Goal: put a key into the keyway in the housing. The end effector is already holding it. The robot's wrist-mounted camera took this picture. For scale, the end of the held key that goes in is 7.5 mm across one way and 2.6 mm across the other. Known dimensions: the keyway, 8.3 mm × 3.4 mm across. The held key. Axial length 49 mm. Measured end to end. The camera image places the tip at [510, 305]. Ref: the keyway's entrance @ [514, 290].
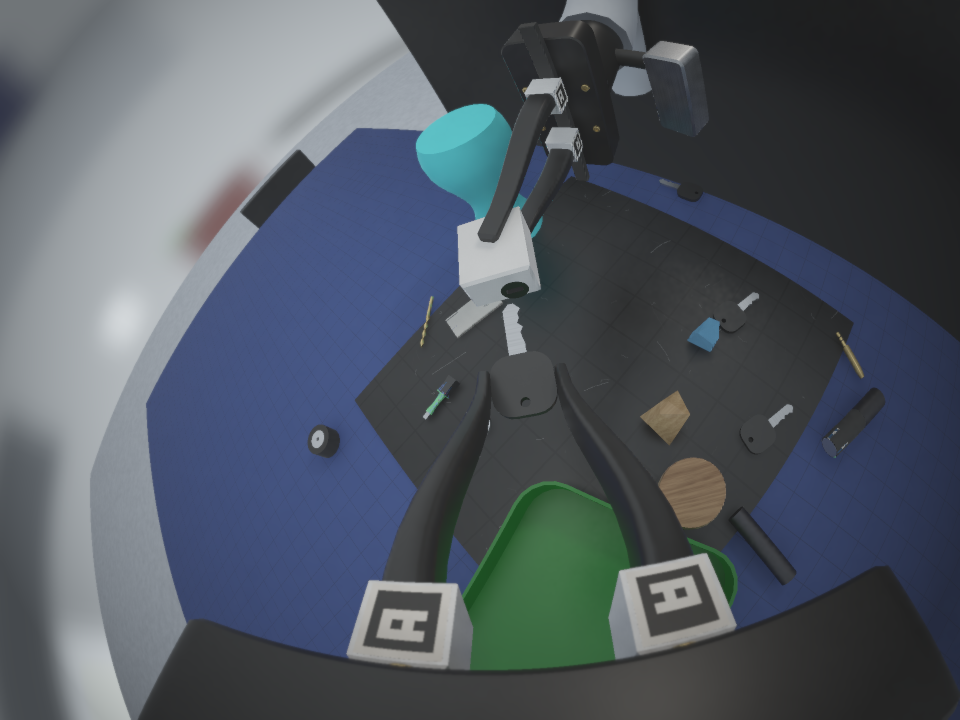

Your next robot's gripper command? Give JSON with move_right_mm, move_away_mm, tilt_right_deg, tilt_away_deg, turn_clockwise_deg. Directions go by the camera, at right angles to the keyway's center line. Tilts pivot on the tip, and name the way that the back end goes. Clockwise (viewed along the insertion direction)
{"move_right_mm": 2.8, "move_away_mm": 8.6, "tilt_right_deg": -2, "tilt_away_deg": -2, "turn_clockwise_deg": -7}

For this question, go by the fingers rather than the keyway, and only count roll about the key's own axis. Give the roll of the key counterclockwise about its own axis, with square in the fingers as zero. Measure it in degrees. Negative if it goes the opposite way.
7
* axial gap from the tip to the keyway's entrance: 14 mm
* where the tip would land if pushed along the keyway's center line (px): [507, 280]
